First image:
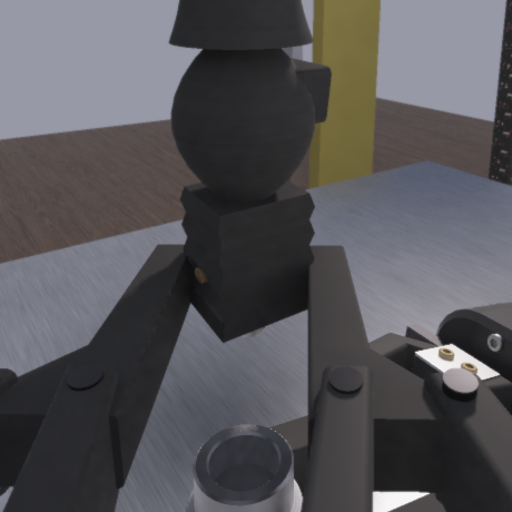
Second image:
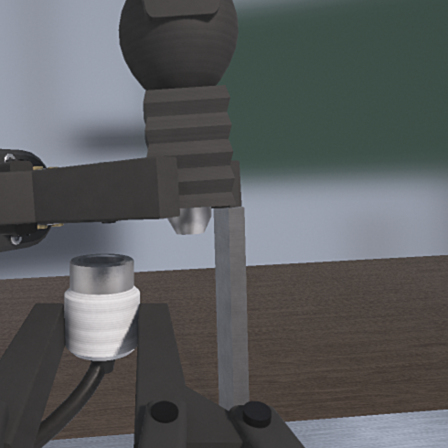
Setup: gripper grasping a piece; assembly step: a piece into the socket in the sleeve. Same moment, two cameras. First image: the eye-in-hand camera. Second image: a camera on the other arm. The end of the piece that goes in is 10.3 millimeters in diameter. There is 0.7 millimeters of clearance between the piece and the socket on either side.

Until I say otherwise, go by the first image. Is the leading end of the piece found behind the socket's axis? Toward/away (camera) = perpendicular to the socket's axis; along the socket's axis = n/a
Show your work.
The first image: leading end at (249, 327), socket at (244, 459)
The second image: leading end at (190, 233), socket at (101, 259)
Let g be the gap along the axis, d the offset away from the first image's camera, and s the offset to the right in the first image
s ≈ 1.5 mm
In the first image it looks 23.5 mm out along the axis: 0.74 g + 0.68 d - 0.01 s = 23.5
In the second image it looks 5.5 mm out along the axis: 0.98 g - 0.1 d - 0.16 s = 5.5
Solving: g = 8.4 mm, d = 25.4 mm
Final answer: Yes
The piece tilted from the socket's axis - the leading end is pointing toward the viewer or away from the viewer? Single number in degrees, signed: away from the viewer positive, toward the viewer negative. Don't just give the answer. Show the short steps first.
If it were straight, the piece would be seen about 59° from end-on
It's seen about 54° from end-on
Its rear end leans 59 - 54 = 5° toward the viewer, so its leading end points away from the viewer
Final answer: 5
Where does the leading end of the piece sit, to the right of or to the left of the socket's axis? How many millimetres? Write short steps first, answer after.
Leading end at (249, 327), socket at (244, 459)
Gap along the axis ≈ 8.5 mm
Pushed straight in, it lands at (250, 364)
Its miss has a component of 7.7 px to the right
Scale that way ≈ 5.28 px/mm
Offset = 7.7 / 5.28 = 1.5 mm
Final answer: Right, 1.5 mm
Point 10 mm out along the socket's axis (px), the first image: (243, 406)
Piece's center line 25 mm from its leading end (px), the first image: (246, 218)
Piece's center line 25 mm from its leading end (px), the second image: (183, 124)
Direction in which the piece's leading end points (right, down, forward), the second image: [0.07, 1.00, 0.04]
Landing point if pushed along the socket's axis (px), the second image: (190, 269)
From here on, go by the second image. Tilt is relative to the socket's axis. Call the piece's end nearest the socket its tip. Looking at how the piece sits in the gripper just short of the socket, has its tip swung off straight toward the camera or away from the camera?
Its tip has swung 3° toward the camera.
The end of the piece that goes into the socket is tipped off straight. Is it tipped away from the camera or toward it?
toward
